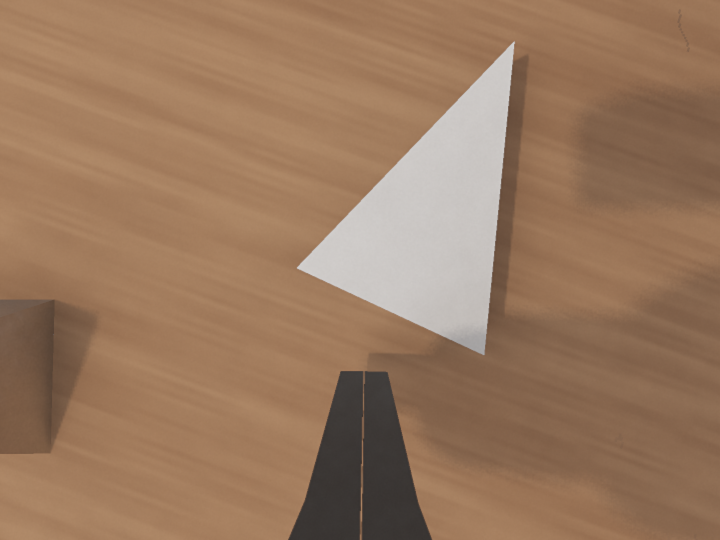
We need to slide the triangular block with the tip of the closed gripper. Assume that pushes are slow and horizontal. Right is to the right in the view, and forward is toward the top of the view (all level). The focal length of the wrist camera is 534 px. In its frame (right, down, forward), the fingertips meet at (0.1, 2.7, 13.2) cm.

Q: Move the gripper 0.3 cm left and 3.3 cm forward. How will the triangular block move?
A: It slides, and turns clockwise by about 20° (seen from above).

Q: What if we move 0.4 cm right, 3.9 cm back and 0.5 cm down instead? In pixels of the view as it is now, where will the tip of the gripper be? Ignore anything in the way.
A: (380, 534)
